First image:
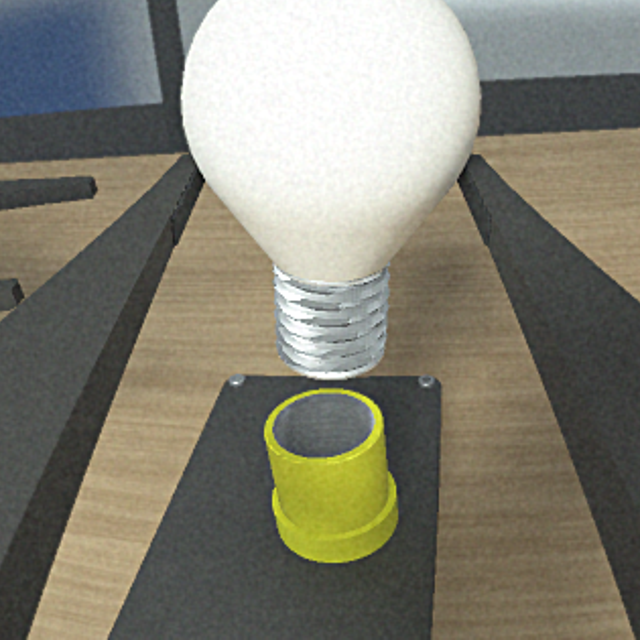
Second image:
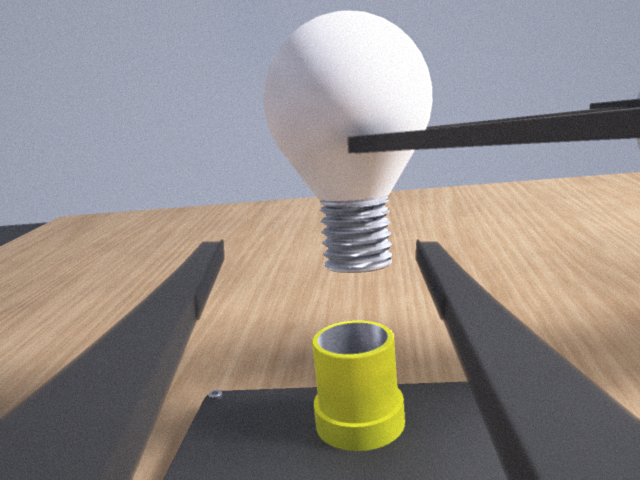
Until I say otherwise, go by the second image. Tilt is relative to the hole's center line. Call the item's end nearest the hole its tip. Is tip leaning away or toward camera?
toward
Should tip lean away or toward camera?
away
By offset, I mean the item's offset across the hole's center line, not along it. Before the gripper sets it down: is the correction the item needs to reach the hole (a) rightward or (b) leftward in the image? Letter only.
b
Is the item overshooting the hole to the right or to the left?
right
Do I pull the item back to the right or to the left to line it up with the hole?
left
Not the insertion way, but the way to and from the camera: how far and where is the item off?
5 mm too far from the camera
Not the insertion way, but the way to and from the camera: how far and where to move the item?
5 mm closer to the camera
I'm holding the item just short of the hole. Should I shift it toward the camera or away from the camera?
I should shift it toward the camera.
